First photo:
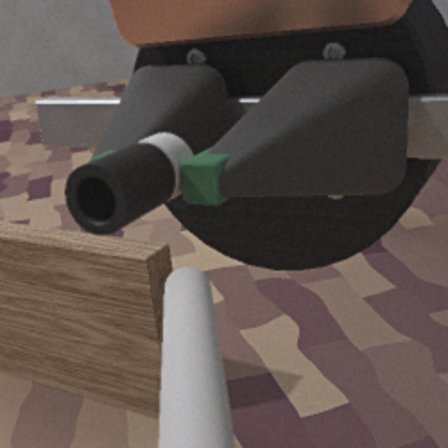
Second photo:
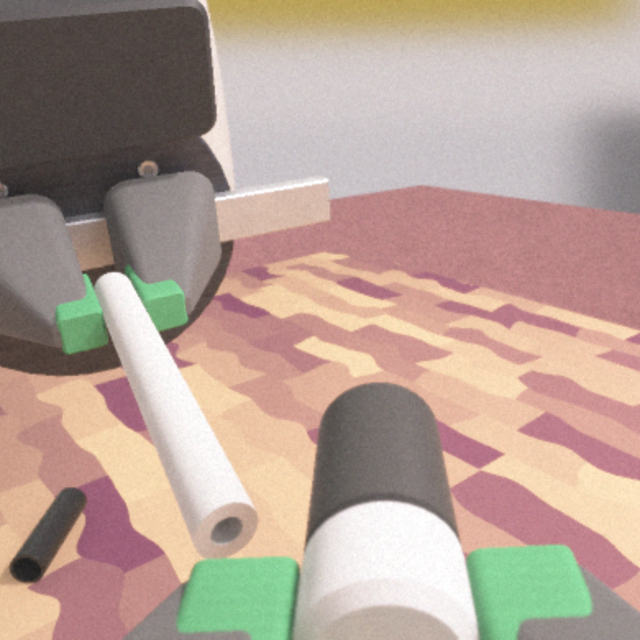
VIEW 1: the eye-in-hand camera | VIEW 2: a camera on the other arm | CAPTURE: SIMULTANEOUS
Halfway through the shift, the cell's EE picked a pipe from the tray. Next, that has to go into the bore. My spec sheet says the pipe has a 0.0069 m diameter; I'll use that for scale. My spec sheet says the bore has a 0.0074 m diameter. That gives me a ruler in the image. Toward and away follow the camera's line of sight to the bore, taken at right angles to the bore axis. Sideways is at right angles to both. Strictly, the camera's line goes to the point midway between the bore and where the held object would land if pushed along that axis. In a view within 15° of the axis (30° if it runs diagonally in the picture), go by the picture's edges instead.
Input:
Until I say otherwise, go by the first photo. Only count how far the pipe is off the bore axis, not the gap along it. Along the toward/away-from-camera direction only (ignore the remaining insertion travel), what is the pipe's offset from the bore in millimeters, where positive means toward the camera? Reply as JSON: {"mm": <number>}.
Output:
{"mm": 7.2}

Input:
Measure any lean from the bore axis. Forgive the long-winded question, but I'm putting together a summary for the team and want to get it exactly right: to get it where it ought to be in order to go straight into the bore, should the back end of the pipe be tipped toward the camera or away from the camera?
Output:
Away

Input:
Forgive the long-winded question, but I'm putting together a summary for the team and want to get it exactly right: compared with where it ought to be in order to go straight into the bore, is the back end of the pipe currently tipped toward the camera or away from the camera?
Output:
Toward

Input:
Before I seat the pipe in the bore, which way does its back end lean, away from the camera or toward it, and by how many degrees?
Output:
Toward the camera, by 27 degrees.

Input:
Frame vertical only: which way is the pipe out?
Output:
Toward the bottom
